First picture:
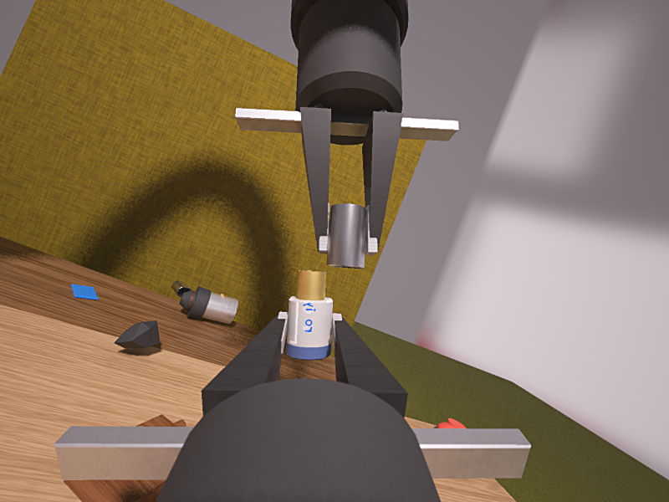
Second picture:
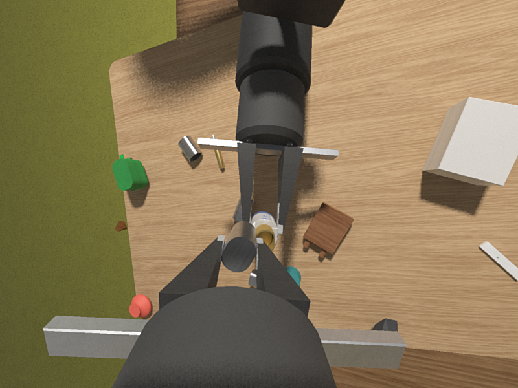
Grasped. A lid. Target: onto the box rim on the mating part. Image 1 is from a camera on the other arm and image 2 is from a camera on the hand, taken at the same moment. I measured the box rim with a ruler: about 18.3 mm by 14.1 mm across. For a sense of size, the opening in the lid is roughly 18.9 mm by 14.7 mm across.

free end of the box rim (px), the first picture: (312, 270)
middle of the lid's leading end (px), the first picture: (345, 267)
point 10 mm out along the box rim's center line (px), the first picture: (313, 251)
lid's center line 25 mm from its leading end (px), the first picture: (348, 218)
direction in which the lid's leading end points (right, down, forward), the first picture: [-0.07, 0.99, -0.10]
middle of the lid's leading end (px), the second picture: (242, 235)
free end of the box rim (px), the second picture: (265, 242)
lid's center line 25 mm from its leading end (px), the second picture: (239, 251)
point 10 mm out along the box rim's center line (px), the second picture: (266, 247)
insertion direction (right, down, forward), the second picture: [-0.03, -0.13, 0.99]
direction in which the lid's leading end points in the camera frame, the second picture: [0.01, -0.16, 0.99]
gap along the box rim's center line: 0.27 cm
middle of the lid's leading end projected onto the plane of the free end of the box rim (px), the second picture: (242, 234)
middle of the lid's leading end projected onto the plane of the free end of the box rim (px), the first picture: (345, 272)
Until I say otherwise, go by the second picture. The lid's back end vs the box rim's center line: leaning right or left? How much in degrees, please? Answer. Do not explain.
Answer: left, 2 degrees
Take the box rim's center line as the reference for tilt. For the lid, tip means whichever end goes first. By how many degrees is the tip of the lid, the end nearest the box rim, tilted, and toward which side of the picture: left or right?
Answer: 2° to the right
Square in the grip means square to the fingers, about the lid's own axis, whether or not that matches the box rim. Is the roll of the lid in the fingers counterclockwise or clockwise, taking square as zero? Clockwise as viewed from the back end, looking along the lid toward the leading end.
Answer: clockwise
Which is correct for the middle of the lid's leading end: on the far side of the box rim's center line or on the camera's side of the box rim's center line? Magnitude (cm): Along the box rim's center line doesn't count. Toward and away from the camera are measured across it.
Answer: camera's side, 0.65 cm
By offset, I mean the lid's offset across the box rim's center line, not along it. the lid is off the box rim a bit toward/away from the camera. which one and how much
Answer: toward, 6.5 mm
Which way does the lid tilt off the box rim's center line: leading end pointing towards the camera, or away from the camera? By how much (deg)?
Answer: towards, 2 degrees
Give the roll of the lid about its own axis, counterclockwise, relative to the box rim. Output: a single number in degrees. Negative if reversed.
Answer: -25
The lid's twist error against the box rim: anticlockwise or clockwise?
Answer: The twist error is clockwise.
